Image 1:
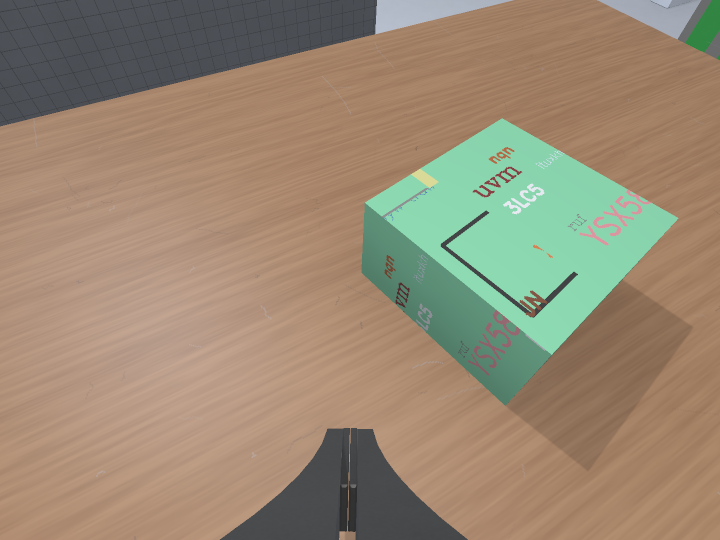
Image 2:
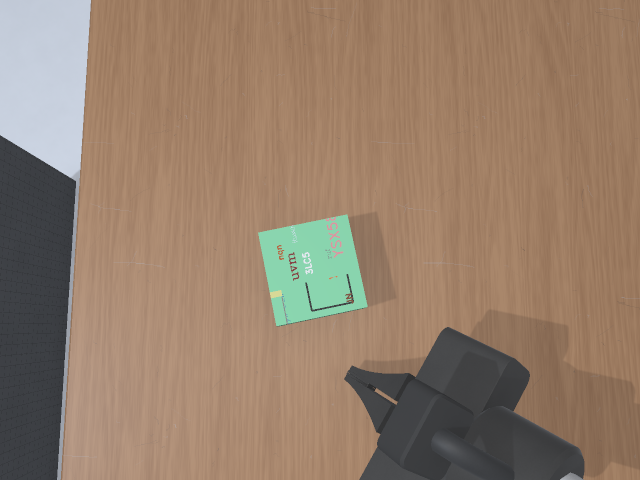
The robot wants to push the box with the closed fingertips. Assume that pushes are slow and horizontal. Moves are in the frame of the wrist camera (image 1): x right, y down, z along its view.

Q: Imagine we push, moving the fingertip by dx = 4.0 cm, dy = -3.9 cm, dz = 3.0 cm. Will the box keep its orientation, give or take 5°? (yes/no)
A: yes
